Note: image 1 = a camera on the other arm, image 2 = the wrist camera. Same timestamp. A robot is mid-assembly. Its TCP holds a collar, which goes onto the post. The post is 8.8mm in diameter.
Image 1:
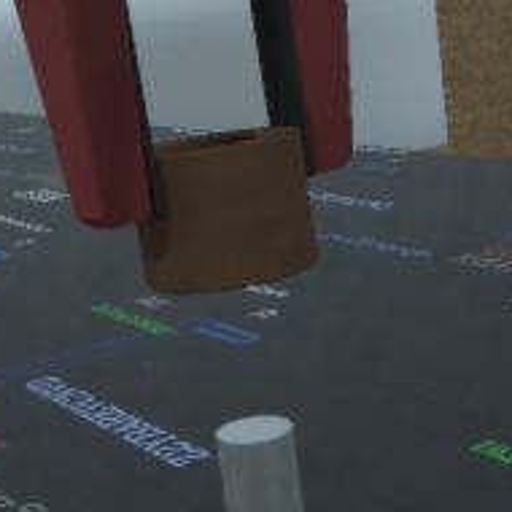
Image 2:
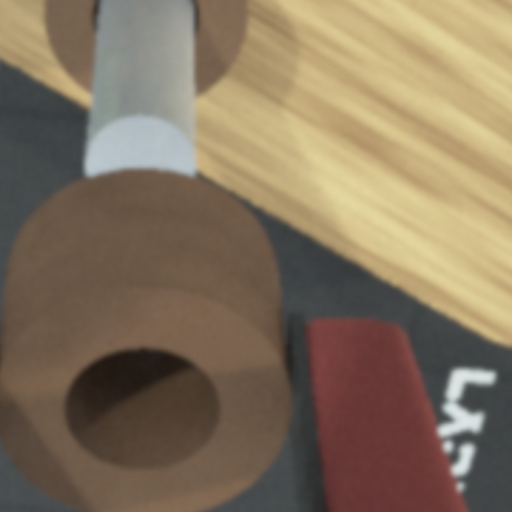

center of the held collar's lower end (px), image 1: (233, 271)
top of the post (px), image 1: (254, 429)
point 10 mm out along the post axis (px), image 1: (242, 346)
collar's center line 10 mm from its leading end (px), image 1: (218, 183)
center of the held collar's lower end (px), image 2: (142, 283)
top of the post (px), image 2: (140, 165)
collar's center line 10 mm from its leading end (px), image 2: (142, 368)
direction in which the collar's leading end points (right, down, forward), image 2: [0.00, -0.63, 0.78]
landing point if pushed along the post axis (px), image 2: (146, 157)
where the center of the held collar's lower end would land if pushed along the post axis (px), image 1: (255, 432)
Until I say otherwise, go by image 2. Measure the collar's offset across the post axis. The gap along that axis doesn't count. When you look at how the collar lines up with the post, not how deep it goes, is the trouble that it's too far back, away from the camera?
No
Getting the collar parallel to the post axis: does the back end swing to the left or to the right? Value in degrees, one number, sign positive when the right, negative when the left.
-1
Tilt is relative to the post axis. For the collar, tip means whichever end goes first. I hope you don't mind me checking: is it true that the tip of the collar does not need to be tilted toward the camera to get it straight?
Yes
